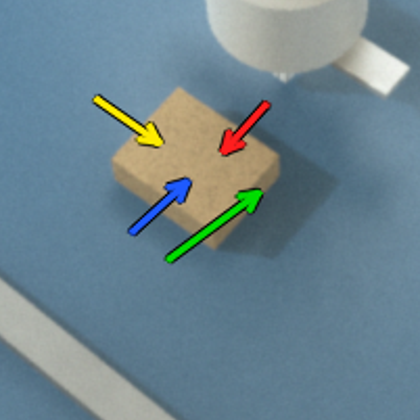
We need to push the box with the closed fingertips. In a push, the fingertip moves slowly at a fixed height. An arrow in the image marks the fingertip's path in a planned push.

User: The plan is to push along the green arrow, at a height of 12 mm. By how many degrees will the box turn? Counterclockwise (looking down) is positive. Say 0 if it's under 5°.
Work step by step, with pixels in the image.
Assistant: The push goes from (169, 259) to (258, 193).
In the image, it goes mostly right.
The center of mass is at (196, 167).
The push's line passes below the center of mass.
Pushing right, below the center of mass, turns it counterclockwise.
Answer: 42
